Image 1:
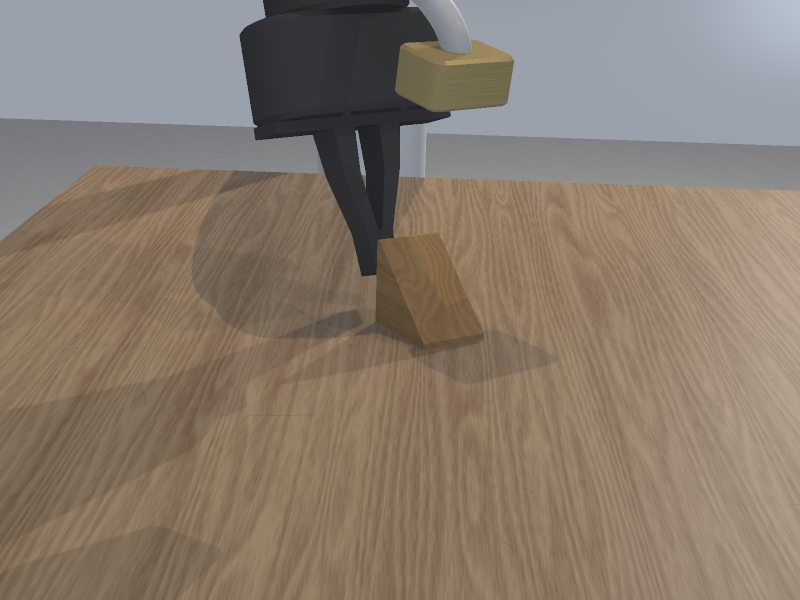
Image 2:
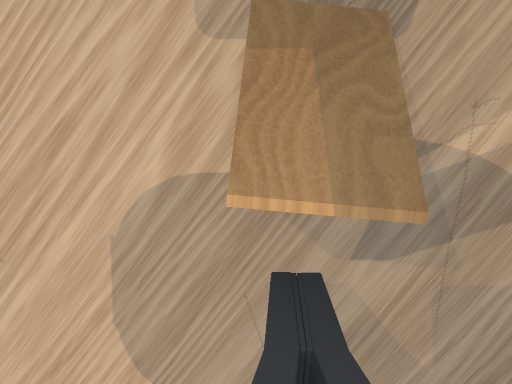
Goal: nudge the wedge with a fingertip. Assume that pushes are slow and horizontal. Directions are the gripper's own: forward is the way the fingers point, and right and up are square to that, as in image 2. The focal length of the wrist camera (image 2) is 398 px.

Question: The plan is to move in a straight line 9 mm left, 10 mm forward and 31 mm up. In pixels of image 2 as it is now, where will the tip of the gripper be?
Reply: [256, 159]

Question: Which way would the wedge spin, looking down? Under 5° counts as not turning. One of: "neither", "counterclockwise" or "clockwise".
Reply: clockwise

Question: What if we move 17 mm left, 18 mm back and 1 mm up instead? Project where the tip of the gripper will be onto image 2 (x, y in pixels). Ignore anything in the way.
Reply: [213, 357]

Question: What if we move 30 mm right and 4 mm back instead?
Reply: [427, 311]

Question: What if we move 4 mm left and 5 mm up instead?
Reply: [276, 281]

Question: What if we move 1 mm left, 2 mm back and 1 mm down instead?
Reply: [290, 308]

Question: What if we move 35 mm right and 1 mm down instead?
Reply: [437, 304]
